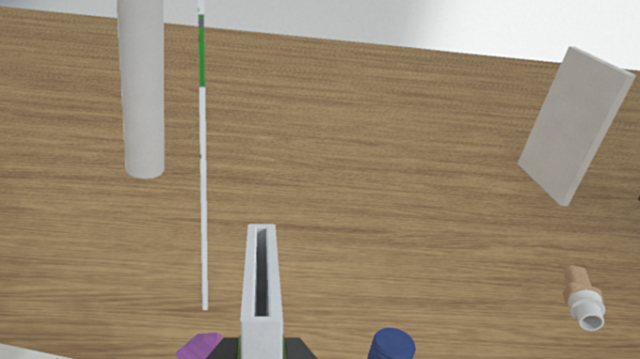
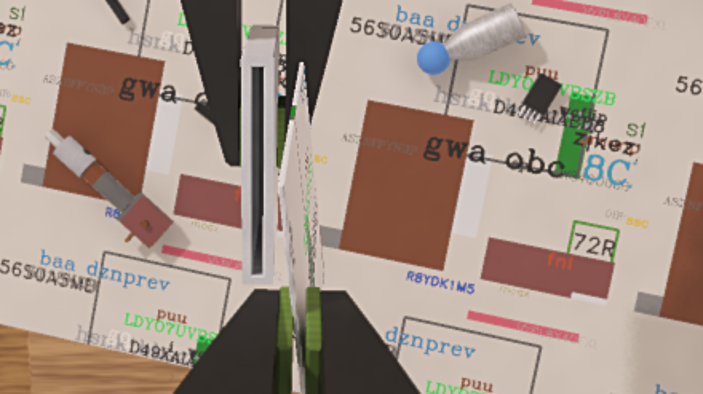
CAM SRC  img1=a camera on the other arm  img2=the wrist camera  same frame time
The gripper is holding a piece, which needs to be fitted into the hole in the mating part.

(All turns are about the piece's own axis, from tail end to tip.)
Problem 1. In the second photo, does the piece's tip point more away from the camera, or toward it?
away

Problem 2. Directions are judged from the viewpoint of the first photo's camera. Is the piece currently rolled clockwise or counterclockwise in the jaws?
counterclockwise
